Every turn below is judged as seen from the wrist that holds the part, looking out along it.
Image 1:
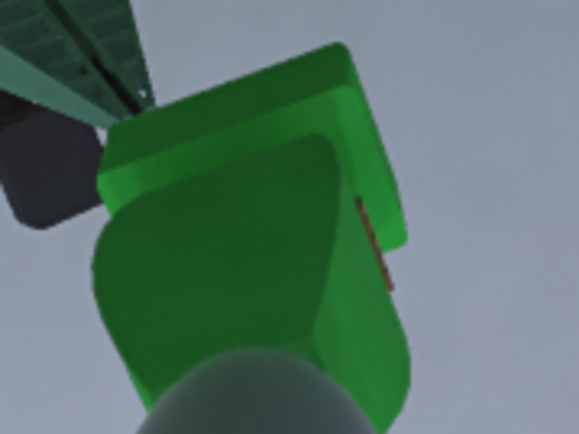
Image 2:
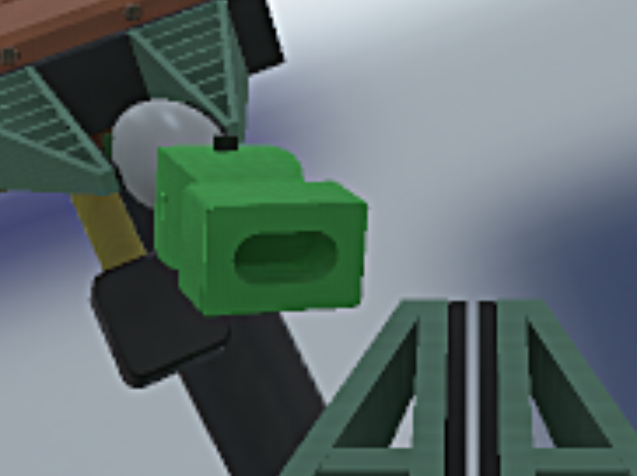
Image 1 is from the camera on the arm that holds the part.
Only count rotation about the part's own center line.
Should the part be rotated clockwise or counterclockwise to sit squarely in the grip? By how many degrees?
21° clockwise
